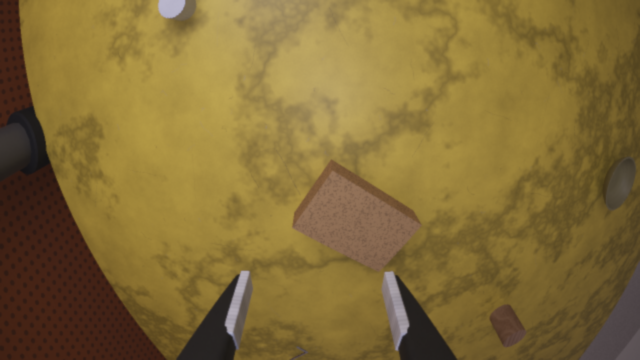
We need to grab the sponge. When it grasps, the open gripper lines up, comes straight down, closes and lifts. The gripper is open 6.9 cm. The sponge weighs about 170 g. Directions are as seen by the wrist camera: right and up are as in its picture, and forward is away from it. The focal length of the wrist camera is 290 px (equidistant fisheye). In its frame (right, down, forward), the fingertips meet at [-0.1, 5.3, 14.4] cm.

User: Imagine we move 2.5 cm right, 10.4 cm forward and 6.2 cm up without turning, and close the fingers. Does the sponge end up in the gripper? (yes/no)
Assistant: no

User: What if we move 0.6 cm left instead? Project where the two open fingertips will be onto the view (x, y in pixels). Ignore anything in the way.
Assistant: [240, 279] and [371, 280]

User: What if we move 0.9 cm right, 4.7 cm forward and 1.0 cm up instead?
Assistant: [279, 243] and [381, 243]
